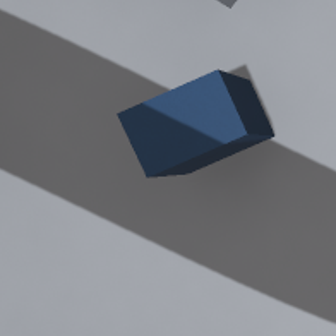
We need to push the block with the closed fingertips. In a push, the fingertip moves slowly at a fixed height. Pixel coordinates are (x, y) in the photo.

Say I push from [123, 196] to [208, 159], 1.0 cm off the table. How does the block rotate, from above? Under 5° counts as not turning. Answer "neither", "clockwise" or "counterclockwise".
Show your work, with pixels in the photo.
In the photo, it goes mostly right.
The center of mass is at [201, 125]. Projected to the push's height, it's at [209, 126].
The push's line passes below the center of mass.
Pushing right, below the center of mass, turns it counterclockwise.
Answer: counterclockwise
